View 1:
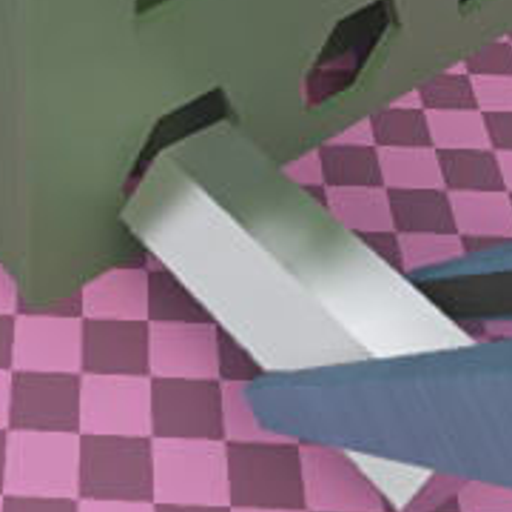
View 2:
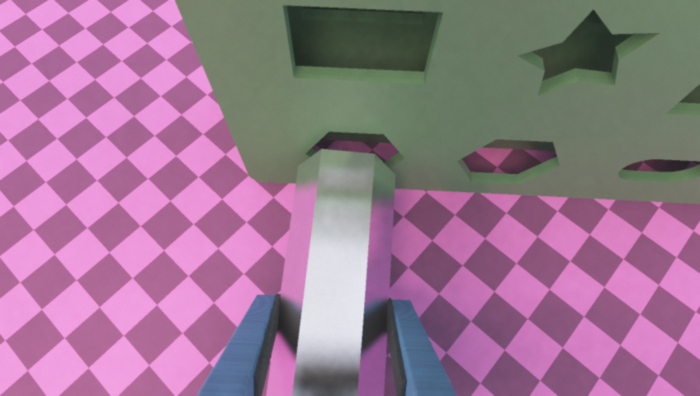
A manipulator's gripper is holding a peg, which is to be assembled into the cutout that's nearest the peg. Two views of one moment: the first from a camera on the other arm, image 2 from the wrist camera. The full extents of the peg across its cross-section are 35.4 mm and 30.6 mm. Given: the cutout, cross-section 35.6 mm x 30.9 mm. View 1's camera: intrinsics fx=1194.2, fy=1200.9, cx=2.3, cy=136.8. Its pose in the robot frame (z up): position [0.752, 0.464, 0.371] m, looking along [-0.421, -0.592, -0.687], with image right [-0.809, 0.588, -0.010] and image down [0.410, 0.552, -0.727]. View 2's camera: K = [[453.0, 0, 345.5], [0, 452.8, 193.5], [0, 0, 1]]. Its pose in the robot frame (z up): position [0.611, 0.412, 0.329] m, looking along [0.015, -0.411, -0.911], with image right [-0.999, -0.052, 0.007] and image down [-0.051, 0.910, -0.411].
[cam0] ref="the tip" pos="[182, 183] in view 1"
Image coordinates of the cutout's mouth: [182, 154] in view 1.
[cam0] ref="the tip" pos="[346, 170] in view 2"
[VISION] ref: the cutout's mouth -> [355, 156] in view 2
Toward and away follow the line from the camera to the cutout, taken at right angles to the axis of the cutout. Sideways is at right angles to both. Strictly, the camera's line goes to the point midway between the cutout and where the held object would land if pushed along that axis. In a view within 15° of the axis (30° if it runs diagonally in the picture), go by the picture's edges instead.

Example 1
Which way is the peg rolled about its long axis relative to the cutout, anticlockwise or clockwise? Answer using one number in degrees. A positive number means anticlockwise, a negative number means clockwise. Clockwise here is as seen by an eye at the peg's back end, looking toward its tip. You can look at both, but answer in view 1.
-1
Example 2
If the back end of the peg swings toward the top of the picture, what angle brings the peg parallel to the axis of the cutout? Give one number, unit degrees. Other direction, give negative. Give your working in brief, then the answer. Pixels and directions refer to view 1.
Tip at [182, 183]
50 mm back along its center line: [347, 343]
If it were straight, that would be at [356, 331]
The difference has a component of 14.9 px toward the bottom of the picture
At about 5.14 px/mm, that's 14.9 / 5.14 = 2.9 mm
Its back end leans asin(2.9 / 50) = 3° that way, so its tip points toward the top of the picture
=> 3
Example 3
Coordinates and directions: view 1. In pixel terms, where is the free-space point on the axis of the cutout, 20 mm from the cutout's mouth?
[246, 208]
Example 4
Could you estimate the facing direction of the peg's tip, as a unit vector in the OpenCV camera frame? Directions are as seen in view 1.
[-0.56, -0.60, 0.57]
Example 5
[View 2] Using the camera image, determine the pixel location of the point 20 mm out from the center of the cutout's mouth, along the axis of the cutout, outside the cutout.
[352, 207]
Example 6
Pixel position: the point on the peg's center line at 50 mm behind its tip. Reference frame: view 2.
[333, 311]
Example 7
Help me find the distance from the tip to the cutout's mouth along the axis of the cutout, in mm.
3.6 mm
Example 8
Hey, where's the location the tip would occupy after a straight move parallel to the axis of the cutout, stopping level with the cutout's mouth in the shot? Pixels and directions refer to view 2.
[347, 161]
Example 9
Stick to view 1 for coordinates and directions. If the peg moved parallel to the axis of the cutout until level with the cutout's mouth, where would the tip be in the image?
[171, 174]
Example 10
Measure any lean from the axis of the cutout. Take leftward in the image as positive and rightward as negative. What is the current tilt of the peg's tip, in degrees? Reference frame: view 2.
-2°
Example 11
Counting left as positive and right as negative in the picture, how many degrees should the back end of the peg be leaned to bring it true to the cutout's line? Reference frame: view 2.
-2°
